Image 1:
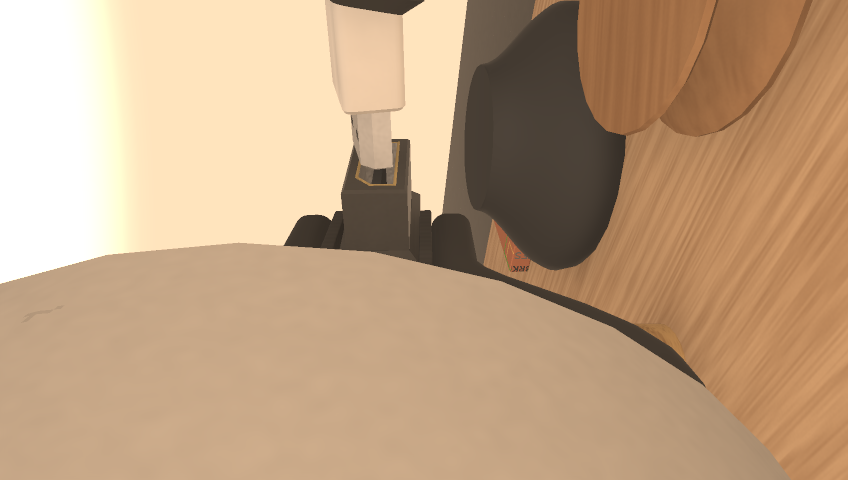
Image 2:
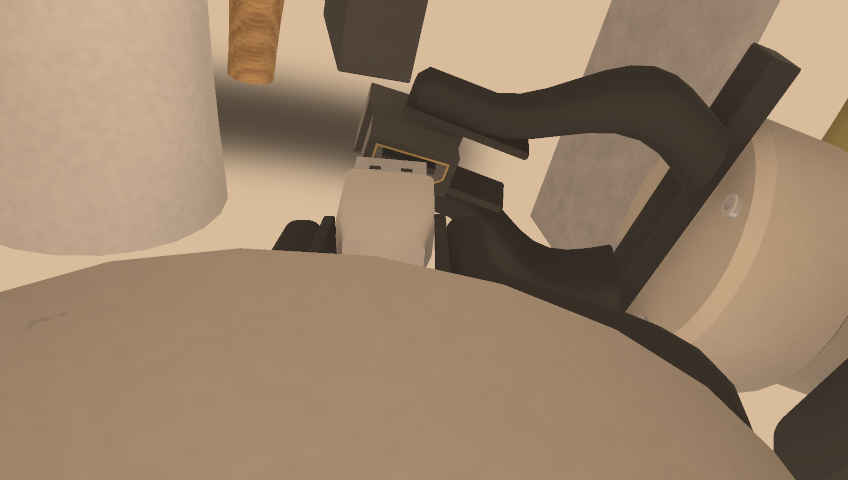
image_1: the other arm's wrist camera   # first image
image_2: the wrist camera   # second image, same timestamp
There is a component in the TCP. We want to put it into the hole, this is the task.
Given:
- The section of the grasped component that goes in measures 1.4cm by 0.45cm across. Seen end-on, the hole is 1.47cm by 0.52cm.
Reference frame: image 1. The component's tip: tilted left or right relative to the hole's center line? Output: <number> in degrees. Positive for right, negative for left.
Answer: 0
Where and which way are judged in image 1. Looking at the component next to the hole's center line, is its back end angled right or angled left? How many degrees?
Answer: 0 degrees
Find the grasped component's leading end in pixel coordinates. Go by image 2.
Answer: (391, 168)
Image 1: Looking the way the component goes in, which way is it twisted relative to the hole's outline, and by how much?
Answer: Counterclockwise, 13°
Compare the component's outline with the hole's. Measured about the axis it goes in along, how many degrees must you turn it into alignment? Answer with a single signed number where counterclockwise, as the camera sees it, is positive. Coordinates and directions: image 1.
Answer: -13 degrees
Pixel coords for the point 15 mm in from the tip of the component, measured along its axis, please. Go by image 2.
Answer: (387, 208)
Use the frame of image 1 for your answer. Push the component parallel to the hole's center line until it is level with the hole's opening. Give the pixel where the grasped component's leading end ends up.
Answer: (370, 153)
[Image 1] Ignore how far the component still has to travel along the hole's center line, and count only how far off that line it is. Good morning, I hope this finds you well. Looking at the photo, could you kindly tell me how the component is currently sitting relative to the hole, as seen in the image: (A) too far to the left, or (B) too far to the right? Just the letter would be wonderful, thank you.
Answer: A
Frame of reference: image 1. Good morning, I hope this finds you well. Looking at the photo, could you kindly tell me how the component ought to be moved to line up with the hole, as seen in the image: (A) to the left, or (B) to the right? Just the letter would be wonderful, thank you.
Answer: B
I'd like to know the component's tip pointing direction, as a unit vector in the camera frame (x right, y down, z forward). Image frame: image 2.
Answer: [-0.01, -0.58, 0.82]
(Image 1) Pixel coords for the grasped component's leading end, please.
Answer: (370, 152)
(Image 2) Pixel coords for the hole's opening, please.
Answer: (408, 166)
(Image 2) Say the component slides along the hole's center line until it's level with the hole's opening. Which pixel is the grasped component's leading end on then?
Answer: (391, 168)
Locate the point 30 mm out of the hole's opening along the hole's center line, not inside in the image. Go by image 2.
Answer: (408, 256)
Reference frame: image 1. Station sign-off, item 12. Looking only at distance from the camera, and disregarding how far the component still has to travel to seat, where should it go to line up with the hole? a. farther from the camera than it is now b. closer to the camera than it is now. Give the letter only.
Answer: b
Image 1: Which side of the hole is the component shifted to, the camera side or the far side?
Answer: The far side, 3.5 mm.
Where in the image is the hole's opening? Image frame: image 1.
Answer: (378, 162)
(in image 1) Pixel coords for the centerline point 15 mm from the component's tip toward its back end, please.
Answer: (364, 55)
